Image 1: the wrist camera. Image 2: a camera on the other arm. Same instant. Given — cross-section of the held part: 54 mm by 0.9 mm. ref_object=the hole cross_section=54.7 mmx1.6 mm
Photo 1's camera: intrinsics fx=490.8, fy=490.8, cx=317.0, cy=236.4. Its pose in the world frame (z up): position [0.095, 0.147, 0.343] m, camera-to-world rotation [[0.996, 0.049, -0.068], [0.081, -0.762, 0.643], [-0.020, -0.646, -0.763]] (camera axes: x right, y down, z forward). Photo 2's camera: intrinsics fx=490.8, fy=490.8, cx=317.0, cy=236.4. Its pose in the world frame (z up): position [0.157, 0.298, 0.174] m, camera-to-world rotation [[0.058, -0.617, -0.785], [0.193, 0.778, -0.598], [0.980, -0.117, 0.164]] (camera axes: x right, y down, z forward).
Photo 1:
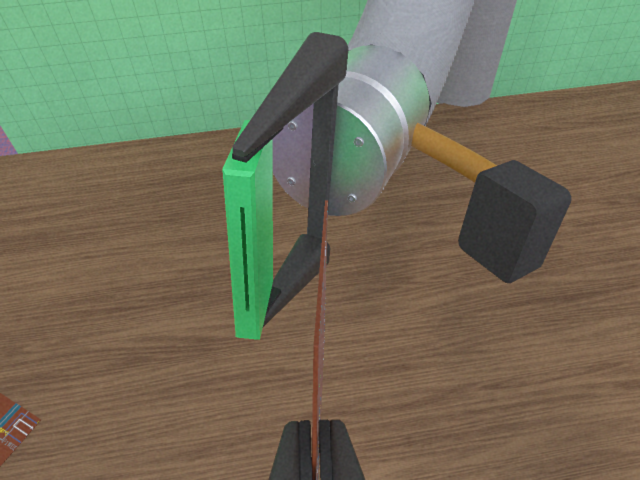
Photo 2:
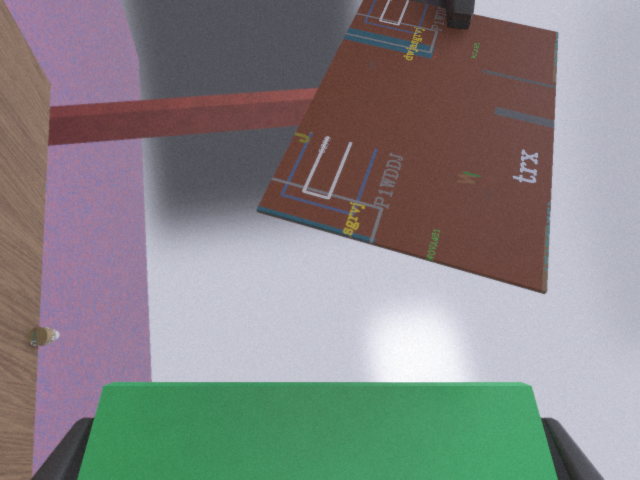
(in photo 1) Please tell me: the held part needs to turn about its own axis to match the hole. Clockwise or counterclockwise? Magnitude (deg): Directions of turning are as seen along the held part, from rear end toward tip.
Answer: 3 deg clockwise
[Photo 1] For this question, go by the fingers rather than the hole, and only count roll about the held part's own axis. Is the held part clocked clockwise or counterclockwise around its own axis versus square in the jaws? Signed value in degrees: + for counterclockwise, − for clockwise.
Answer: -2
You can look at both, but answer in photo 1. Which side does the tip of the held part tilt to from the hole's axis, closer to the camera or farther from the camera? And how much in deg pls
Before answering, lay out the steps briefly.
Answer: If it were straight, the held part would be seen about 43° from end-on
It's seen about 25° from end-on
Its rear end leans 43 - 25 = 18° closer to the camera, so its tip points farther from the camera
Final answer: 18 deg farther
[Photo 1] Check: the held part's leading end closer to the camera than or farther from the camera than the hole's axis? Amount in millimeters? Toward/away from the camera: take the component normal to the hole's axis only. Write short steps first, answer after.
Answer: Photo 1: tip at (324, 273), hole at (245, 264)
Photo 2: tip at (395, 250), hole at (329, 387)
Let g be the gap along the axis, d the offset away from photo 1's camera, and s the offset to the right in photo 1
s ≈ 29.7 mm
In photo 1 it looks -4.6 mm out along the axis: 0.69 g + 0.72 d - 0.08 s = -4.6
In photo 2 it looks 23.7 mm out along the axis: 0.93 g - 0.04 d + 0.36 s = 23.7
Solving: g = 13.3 mm, d = -15.8 mm
Final answer: 15.8 mm closer
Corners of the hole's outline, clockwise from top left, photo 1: (240, 208), (244, 209), (249, 310), (245, 310)
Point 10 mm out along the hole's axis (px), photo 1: (239, 281)
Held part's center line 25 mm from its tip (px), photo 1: (322, 308)
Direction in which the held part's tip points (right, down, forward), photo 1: [0.04, -0.36, 0.93]
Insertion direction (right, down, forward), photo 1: [0.08, -0.62, 0.78]
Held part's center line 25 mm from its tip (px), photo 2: (420, 158)
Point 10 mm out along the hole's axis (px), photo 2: (328, 345)
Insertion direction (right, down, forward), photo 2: [0.00, 0.79, -0.62]
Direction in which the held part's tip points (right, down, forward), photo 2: [-0.30, 0.76, -0.57]
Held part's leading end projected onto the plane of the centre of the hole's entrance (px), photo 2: (402, 315)
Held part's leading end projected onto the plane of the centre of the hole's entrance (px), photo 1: (327, 249)
